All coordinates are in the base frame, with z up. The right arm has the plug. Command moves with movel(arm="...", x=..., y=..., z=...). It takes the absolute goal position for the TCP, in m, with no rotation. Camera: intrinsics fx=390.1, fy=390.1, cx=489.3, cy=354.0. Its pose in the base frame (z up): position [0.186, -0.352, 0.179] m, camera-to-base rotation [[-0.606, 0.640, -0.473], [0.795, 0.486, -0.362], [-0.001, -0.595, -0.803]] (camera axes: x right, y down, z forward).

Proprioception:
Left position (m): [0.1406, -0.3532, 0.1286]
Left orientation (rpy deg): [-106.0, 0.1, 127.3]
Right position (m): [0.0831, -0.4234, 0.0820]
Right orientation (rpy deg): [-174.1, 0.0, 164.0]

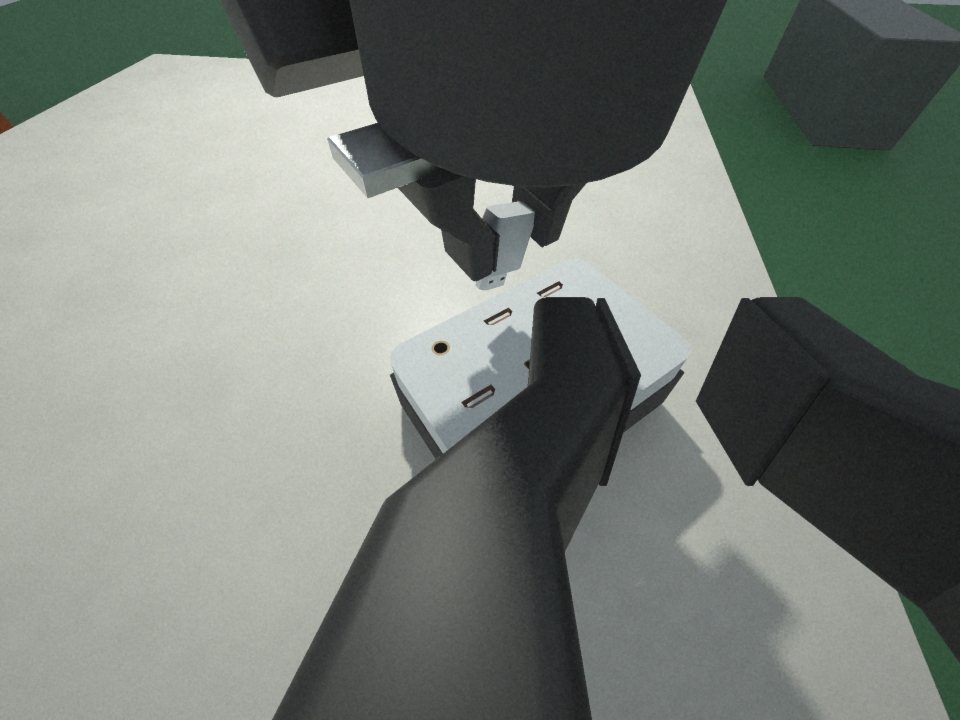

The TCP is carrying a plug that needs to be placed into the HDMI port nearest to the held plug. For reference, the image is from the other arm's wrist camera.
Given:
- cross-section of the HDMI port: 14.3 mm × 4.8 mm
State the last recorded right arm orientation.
[-174.1, 0.0, 164.0]

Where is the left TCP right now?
[0.1406, -0.3532, 0.1286]

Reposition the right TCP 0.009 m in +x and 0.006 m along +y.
movel(arm="right", x=0.0921, y=-0.4174, z=0.0820)

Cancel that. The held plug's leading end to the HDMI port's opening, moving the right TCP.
movel(arm="right", x=0.0833, y=-0.4188, z=0.0653)
